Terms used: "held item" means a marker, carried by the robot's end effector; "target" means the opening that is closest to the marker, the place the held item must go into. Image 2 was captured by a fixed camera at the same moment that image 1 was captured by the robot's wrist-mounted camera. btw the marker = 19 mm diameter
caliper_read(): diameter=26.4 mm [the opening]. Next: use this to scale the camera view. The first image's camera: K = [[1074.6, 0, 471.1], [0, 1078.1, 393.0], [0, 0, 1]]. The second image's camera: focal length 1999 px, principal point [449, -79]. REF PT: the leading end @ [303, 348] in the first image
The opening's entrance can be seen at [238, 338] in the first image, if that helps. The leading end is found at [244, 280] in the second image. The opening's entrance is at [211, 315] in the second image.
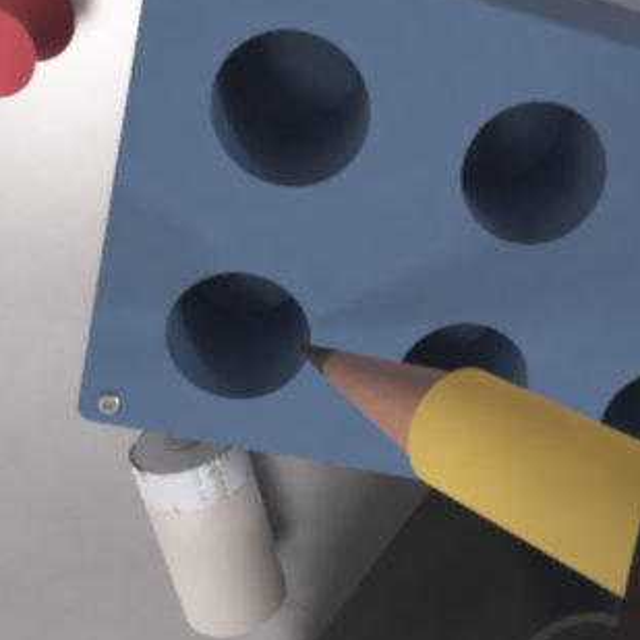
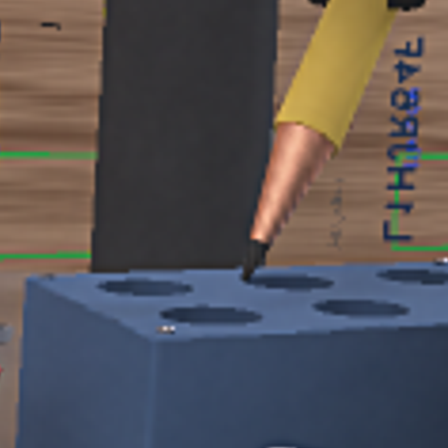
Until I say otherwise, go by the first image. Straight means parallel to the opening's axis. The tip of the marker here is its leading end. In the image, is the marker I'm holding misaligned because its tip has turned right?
No
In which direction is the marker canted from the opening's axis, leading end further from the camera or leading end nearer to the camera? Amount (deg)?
10.7° further
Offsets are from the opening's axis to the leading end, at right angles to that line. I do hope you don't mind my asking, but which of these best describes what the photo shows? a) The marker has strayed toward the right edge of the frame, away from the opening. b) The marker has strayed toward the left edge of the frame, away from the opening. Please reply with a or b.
a
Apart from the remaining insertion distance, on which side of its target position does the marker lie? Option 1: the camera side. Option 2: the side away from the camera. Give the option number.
1
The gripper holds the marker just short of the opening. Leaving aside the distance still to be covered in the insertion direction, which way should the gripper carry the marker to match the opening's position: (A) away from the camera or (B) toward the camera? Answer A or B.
A
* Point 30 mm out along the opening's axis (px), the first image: [230, 425]
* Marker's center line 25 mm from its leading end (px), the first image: [387, 391]
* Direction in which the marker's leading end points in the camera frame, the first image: [-0.66, -0.31, 0.69]
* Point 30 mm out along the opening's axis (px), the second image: [217, 197]
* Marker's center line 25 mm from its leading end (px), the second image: [280, 196]
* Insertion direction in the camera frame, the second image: [-0.05, 1.00, -0.02]
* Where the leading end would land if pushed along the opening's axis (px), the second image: [242, 310]
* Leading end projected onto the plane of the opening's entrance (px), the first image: [303, 328]
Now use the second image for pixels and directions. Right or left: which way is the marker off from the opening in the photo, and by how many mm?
Right, 7.9 mm
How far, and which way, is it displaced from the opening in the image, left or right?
7.9 mm right
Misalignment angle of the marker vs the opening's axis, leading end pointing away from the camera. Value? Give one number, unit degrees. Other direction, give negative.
-27.6
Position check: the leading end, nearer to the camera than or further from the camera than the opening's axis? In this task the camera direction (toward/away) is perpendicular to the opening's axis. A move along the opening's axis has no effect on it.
Further
